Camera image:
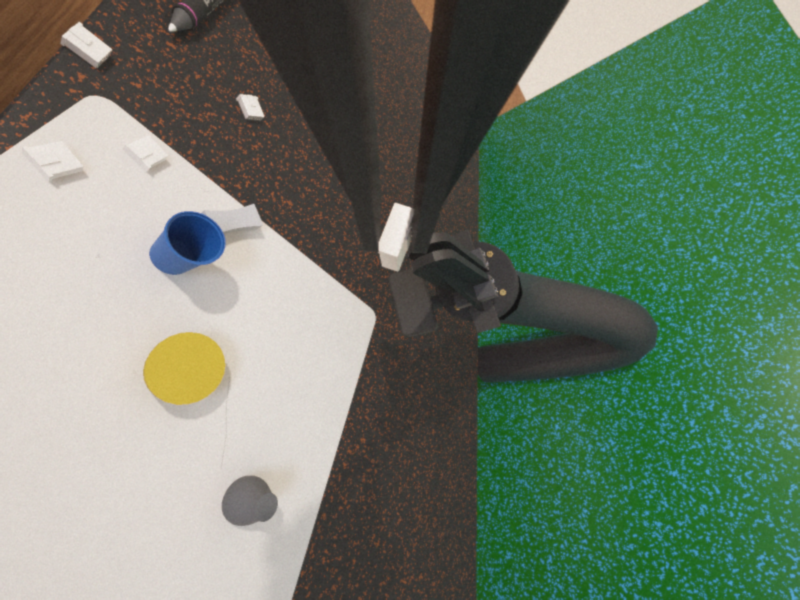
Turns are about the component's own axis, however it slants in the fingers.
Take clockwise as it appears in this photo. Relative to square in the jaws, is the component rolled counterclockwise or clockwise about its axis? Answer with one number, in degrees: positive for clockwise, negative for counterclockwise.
+19

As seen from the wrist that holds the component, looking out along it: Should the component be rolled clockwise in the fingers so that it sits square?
No

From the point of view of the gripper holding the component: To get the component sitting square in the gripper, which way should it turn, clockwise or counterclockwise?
Counterclockwise

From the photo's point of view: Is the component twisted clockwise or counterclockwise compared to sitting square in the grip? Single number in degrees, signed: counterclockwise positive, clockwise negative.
-19
